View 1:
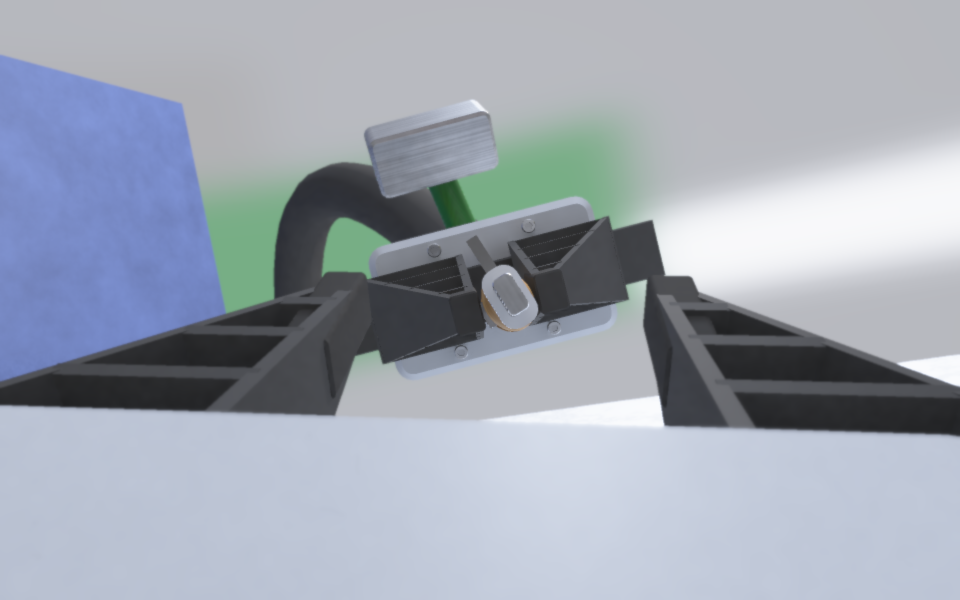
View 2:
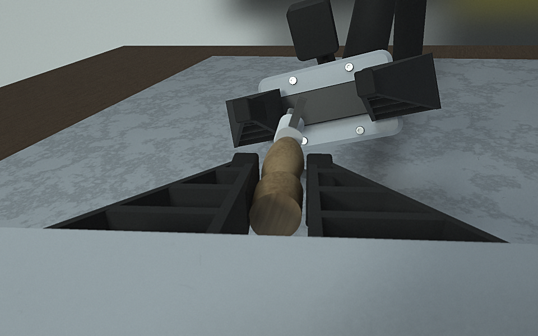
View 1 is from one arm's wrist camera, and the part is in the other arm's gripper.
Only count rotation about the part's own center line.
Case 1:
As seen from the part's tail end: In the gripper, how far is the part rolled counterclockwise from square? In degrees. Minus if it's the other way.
-18
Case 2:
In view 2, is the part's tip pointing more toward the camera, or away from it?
away
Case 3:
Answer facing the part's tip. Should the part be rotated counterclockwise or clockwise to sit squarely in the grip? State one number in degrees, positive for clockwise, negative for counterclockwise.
18
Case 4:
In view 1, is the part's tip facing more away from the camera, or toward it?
toward
